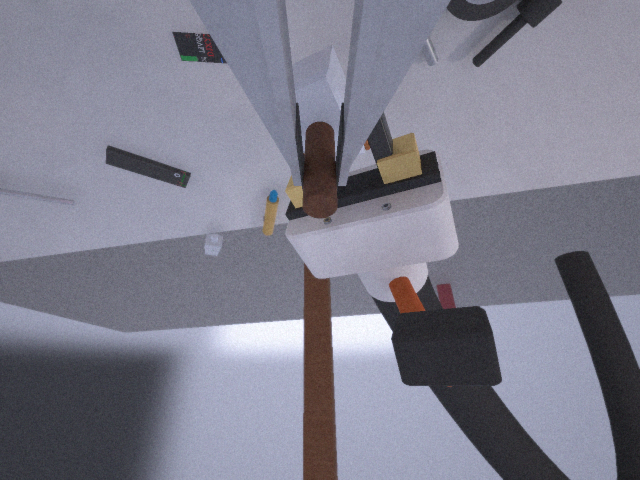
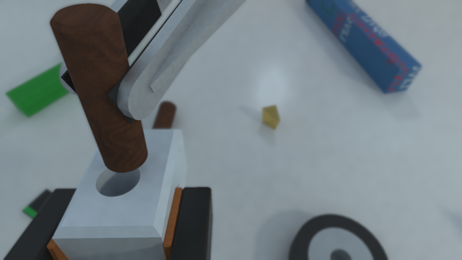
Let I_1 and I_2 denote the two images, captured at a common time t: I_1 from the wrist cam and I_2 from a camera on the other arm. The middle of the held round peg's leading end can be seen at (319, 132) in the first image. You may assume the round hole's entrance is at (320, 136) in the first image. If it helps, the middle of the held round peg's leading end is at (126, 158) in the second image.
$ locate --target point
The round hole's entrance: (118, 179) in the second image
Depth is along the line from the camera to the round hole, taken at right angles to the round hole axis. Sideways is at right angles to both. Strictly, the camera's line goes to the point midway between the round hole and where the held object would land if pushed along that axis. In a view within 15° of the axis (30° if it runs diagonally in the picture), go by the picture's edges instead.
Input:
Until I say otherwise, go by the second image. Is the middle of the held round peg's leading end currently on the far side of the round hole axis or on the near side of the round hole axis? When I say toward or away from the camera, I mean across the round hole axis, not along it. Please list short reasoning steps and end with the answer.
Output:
The second image: tip at (126, 158), round hole at (118, 179)
The first image: tip at (319, 132), round hole at (320, 136)
Let g be the gap along the axis, d the offset away from the second image's camera, and s the offset to the right in the second image
s ≈ 4.3 mm
In the second image it looks 5.0 mm out along the axis: 0.7 g + 0.71 d - 0.02 s = 5.0
In the first image it looks -1.5 mm out along the axis: 0.57 g - 0.38 d - 0.72 s = -1.5
Solving: g = 4.6 mm, d = 2.7 mm
So: far side
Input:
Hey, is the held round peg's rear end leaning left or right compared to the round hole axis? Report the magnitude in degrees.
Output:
1° right
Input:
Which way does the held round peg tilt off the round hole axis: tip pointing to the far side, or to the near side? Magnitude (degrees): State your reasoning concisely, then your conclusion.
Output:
If it were straight, the held round peg would be seen about 48° from end-on
It's seen about 42° from end-on
Its rear end leans 48 - 42 = 6° to the near side, so its tip points to the far side
So: 6° to the far side
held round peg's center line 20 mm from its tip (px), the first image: (319, 163)
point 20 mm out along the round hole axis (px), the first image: (316, 164)
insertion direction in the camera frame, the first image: [0.09, -0.80, 0.59]
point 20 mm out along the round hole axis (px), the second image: (98, 129)
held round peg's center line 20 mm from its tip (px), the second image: (112, 108)
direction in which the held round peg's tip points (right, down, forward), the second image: [-0.06, 0.71, 0.70]
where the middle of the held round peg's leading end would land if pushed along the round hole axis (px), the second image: (130, 168)
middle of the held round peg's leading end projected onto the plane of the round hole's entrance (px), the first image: (320, 126)
